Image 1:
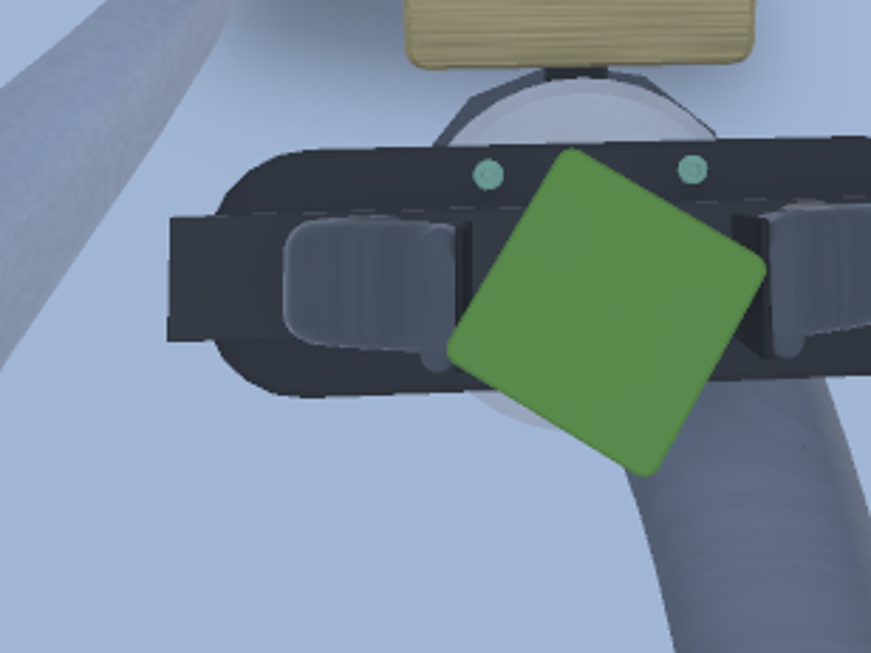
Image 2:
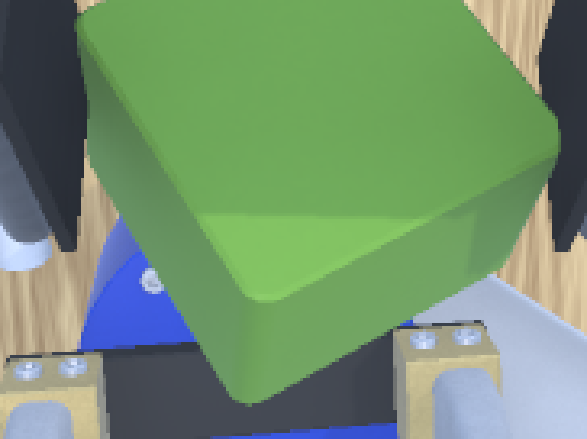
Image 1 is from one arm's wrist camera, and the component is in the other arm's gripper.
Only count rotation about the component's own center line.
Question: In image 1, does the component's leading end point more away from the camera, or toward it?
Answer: Toward
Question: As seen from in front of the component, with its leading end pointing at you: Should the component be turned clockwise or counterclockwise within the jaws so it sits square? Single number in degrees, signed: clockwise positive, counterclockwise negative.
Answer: -32
